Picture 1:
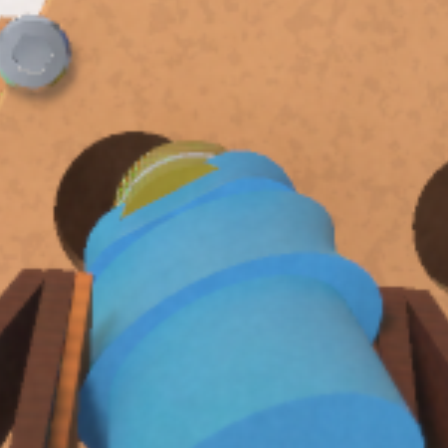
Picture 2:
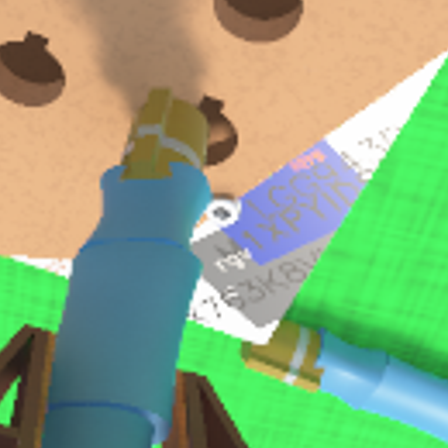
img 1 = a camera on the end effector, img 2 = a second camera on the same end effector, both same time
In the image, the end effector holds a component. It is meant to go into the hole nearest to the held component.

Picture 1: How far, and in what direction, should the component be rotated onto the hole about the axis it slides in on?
29.9 degrees clockwise
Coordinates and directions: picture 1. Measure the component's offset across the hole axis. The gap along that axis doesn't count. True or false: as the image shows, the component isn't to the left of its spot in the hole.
True
